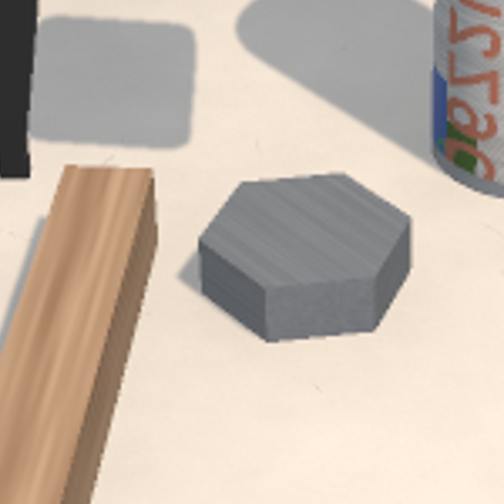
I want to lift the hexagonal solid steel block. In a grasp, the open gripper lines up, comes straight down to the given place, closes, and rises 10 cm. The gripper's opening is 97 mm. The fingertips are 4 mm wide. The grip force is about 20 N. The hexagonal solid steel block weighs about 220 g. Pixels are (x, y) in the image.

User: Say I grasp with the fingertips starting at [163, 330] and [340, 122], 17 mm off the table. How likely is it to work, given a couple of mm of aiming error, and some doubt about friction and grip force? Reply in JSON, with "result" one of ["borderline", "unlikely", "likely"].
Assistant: {"result": "borderline"}
